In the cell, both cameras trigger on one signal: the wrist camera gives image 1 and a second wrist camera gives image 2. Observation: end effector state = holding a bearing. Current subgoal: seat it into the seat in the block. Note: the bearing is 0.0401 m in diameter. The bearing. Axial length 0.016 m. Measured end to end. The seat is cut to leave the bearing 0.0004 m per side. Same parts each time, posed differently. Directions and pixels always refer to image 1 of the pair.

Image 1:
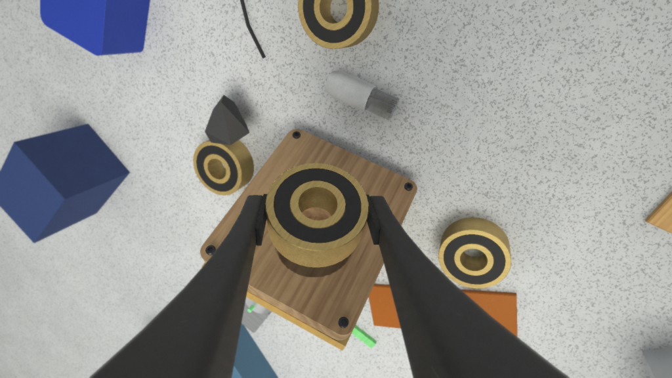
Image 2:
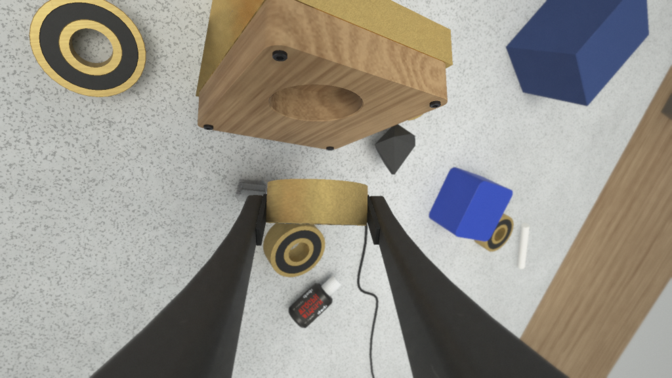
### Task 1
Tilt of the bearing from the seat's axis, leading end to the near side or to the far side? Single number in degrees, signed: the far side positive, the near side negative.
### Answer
-3.6
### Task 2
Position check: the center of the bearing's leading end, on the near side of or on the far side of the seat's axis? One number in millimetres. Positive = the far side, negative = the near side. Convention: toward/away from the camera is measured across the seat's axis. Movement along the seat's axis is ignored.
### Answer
-8.8
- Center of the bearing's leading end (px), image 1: (315, 222)
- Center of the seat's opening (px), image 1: (314, 238)

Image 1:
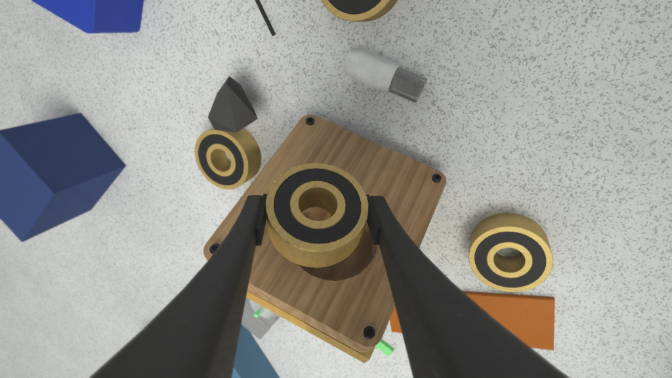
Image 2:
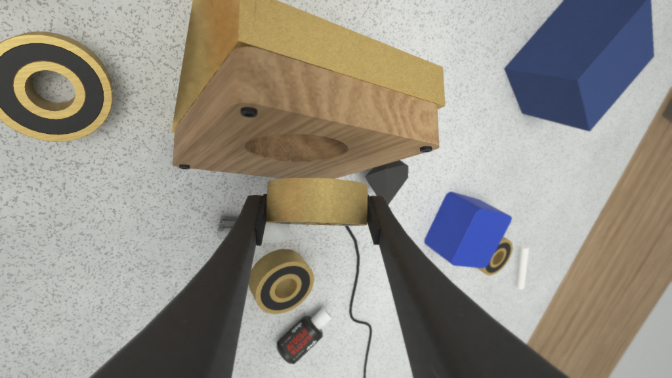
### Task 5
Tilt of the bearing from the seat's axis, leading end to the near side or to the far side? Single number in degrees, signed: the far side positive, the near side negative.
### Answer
-2.9
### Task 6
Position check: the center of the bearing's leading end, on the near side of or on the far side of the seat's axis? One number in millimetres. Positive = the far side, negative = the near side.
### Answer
-1.3
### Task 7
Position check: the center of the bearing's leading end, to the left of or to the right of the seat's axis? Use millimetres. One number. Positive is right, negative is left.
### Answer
-8.4
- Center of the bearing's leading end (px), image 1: (315, 222)
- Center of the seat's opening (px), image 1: (333, 235)

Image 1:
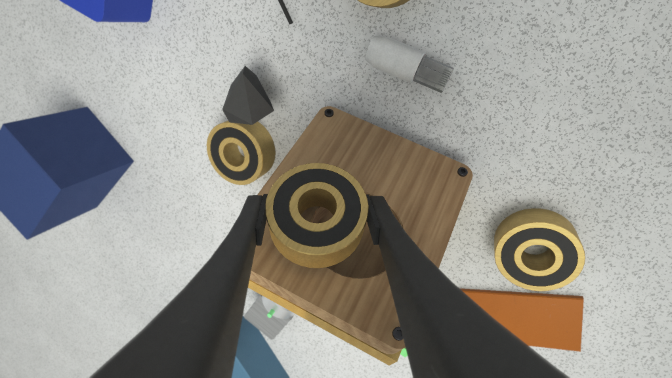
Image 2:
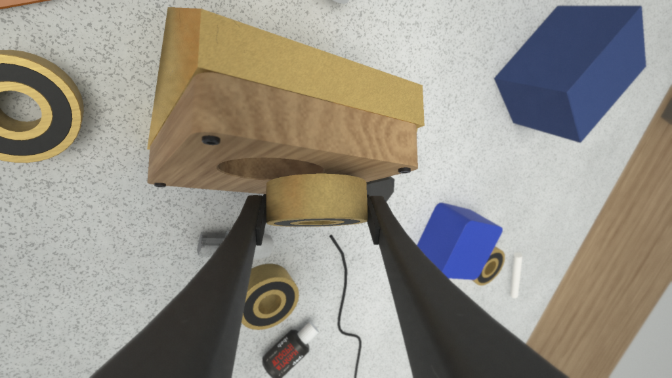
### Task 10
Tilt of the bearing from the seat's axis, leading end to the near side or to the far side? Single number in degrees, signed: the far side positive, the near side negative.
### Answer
1.0
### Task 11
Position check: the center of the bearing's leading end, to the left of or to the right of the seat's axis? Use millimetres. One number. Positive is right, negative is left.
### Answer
-17.9
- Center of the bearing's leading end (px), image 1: (316, 222)
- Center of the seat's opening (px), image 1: (357, 231)
